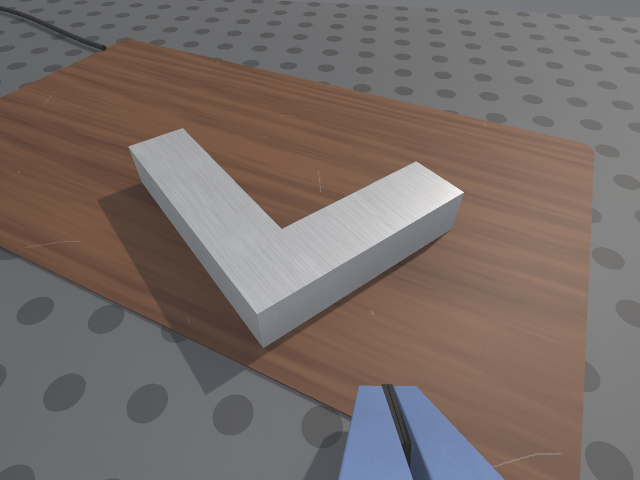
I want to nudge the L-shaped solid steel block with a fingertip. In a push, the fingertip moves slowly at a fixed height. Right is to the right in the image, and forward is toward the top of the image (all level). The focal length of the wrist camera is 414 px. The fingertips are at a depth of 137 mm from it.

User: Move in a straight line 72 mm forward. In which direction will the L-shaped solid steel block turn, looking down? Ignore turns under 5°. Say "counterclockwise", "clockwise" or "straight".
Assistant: counterclockwise

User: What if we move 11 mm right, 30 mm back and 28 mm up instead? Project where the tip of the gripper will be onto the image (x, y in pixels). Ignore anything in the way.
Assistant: (464, 472)

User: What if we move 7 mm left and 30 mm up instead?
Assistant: (373, 352)
